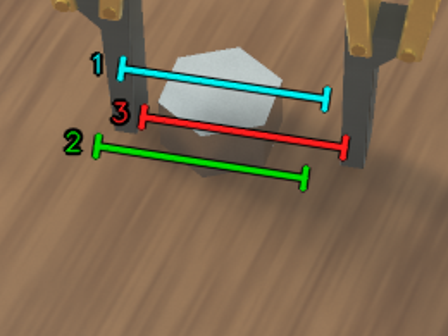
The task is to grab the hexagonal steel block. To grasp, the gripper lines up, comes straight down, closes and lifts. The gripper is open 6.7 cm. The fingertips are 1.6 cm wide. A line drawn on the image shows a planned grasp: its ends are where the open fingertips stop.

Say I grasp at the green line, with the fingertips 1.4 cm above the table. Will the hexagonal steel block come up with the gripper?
No
